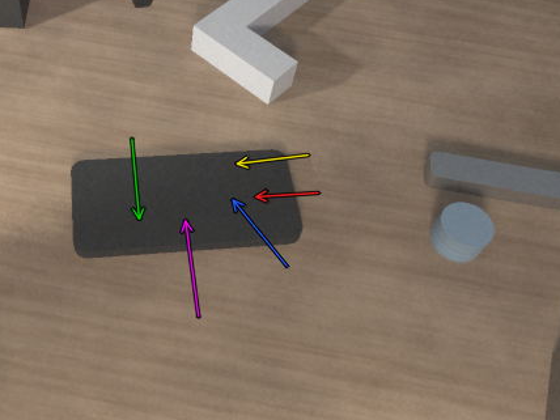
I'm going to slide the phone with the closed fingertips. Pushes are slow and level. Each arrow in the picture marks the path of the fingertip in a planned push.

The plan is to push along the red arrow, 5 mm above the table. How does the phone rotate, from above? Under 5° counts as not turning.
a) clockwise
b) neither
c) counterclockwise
b

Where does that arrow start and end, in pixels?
From [318, 192] to [256, 196]
